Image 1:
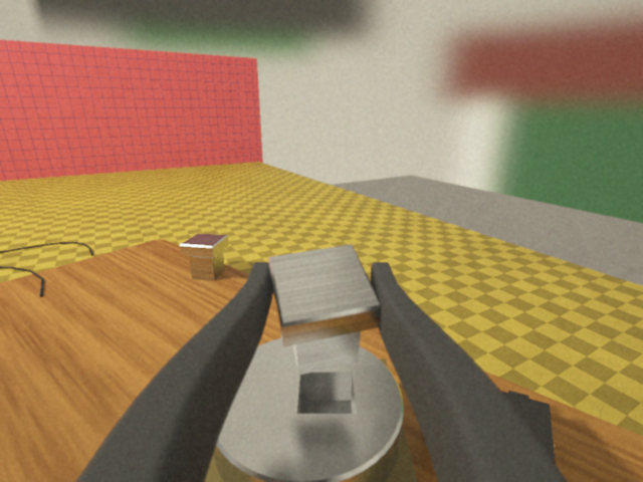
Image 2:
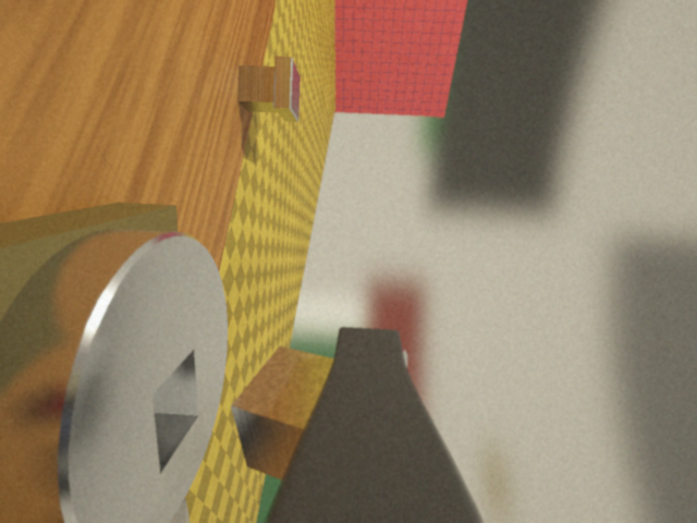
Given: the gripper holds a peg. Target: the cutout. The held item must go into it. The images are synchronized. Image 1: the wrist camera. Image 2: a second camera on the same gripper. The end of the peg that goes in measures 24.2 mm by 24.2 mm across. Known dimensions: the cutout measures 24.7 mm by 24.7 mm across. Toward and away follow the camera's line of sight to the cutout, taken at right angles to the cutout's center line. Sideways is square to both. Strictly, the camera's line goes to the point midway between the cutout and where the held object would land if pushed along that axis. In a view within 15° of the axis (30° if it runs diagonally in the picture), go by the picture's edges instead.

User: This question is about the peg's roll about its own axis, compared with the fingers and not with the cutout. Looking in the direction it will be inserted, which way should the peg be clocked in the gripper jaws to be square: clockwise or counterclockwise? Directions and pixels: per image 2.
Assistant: Clockwise

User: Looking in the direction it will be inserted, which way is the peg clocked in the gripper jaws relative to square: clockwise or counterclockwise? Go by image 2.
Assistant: Counterclockwise

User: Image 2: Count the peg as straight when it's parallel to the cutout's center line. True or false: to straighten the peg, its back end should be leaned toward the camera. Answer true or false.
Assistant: false

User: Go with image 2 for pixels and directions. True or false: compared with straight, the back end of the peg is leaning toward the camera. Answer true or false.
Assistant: true

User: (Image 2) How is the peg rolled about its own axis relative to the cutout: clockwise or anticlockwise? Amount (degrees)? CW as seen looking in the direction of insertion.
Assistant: anticlockwise, 13°

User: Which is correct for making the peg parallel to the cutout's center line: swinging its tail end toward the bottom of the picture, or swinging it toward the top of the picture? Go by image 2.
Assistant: up
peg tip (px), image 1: (321, 343)
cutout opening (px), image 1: (326, 391)
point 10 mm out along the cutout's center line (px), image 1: (326, 373)
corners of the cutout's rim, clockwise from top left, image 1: (300, 372), (351, 372), (356, 413), (296, 413)
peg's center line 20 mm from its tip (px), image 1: (321, 312)
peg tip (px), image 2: (263, 404)
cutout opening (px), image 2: (178, 406)
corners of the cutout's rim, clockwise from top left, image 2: (194, 348), (198, 415), (160, 474), (152, 395)
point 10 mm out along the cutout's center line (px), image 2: (212, 409)
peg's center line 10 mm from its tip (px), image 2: (293, 413)
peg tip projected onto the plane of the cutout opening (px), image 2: (179, 398)
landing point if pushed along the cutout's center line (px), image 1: (321, 390)
